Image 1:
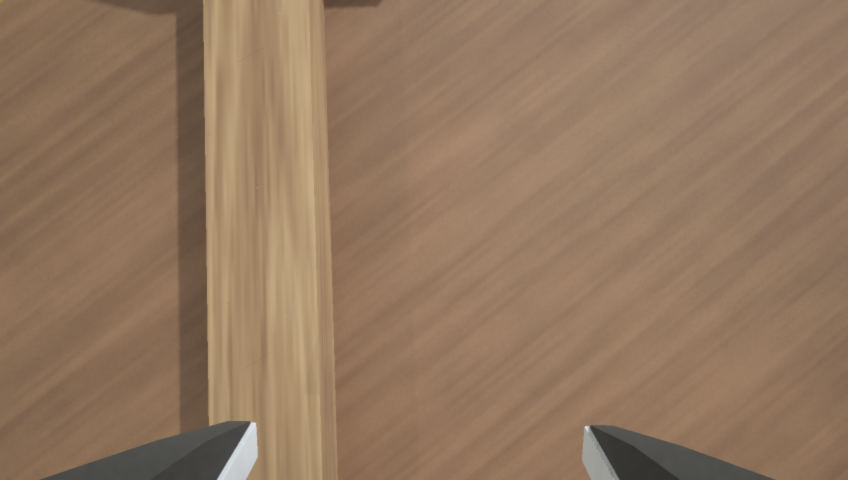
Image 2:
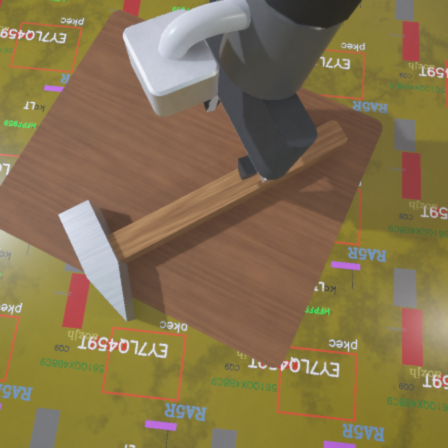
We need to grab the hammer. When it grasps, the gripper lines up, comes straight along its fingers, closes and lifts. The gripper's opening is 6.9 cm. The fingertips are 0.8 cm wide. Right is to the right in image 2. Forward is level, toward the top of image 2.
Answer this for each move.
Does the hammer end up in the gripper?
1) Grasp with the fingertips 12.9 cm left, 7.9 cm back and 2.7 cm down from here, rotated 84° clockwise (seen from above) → Yes.
